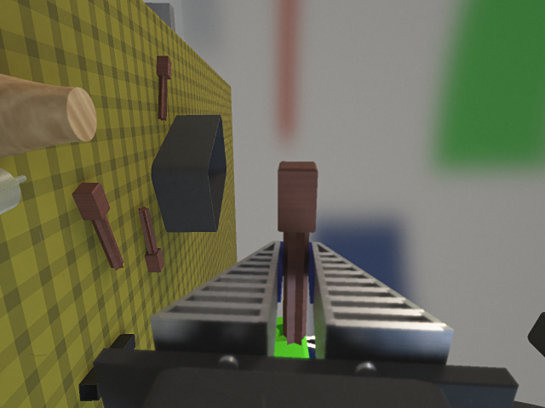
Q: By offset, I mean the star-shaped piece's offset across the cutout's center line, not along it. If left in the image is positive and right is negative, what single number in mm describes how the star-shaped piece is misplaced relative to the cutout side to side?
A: -2.8 mm
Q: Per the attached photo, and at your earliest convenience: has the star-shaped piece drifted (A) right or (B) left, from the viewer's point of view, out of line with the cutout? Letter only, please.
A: A
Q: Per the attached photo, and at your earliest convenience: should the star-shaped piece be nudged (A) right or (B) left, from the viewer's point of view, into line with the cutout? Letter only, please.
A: B
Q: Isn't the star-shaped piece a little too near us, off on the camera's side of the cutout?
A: Yes
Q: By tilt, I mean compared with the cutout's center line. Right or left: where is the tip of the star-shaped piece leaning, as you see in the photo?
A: left
